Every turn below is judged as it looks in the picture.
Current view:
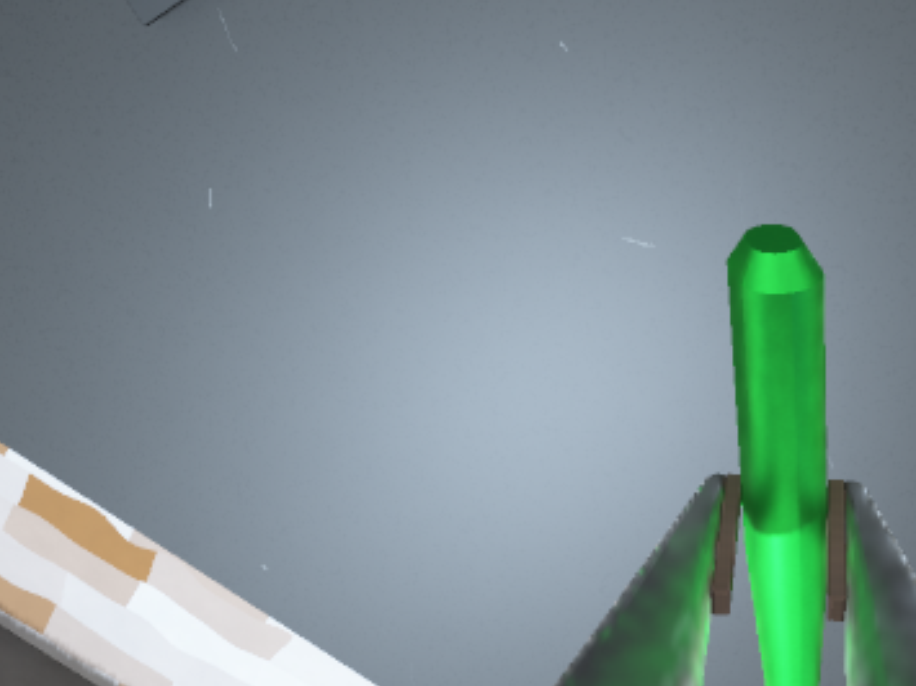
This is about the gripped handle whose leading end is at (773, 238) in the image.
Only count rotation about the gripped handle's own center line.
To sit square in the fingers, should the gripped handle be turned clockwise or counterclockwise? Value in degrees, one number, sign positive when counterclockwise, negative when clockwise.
-17

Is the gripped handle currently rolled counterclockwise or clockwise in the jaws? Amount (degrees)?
counterclockwise, 17°

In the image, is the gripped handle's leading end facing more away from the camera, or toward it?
toward
